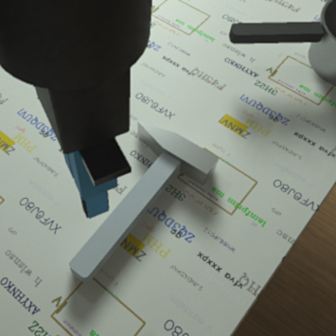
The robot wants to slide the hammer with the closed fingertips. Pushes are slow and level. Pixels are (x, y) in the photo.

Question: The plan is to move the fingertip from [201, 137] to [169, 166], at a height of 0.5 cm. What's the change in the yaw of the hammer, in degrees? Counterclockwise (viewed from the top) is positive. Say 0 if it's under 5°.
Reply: 0
